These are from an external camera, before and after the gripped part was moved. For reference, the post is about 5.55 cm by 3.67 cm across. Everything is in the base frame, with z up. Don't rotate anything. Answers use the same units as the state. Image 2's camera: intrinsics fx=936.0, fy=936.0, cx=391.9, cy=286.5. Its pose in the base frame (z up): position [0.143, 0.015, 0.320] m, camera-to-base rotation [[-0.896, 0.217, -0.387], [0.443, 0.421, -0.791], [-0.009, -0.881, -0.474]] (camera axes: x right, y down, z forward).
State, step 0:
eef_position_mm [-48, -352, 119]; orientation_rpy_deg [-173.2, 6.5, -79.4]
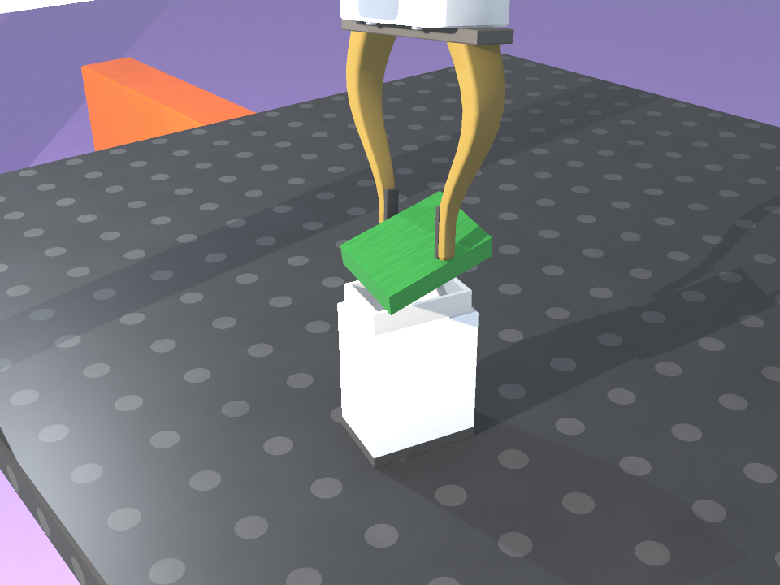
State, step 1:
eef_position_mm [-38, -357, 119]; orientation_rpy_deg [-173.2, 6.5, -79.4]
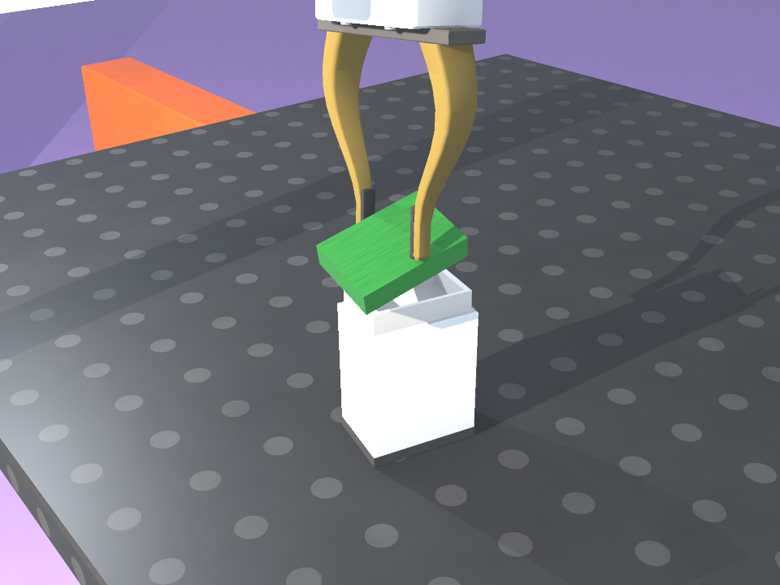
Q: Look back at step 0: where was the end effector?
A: [-48, -352, 119]

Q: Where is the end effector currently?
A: [-38, -357, 119]

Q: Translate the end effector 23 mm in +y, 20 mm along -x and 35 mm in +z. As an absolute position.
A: [-58, -334, 154]
